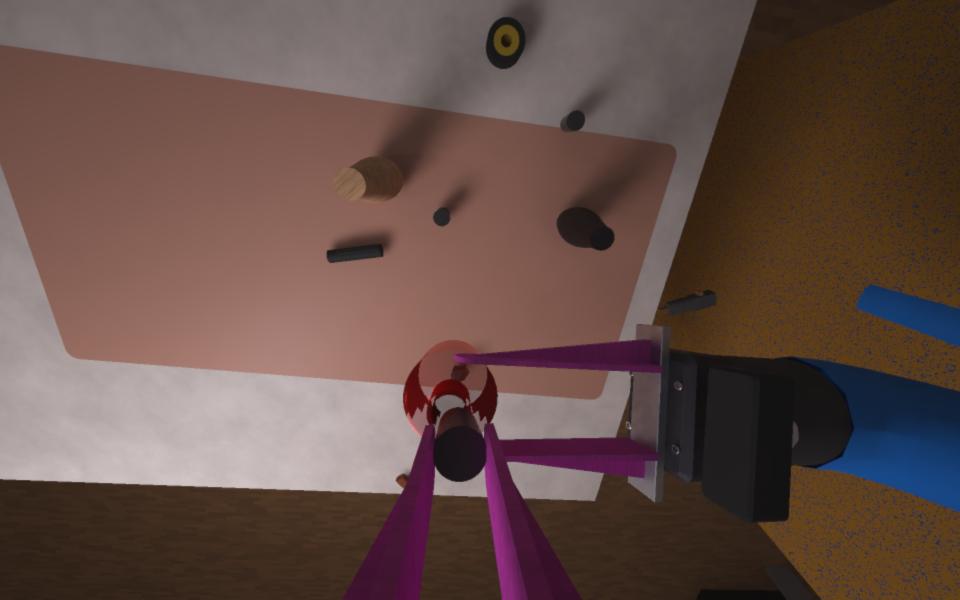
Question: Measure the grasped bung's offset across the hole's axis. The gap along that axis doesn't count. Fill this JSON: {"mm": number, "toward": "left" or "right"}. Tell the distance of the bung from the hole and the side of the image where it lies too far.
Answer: {"mm": 4, "toward": "right"}
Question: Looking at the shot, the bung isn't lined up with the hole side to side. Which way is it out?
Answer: Right
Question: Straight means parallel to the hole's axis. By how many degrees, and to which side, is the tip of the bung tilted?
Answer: 2° to the left
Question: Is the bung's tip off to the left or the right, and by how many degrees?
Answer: The left, 2°
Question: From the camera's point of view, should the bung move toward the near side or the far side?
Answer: Toward the far side.
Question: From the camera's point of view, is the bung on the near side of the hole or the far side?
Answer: The near side.
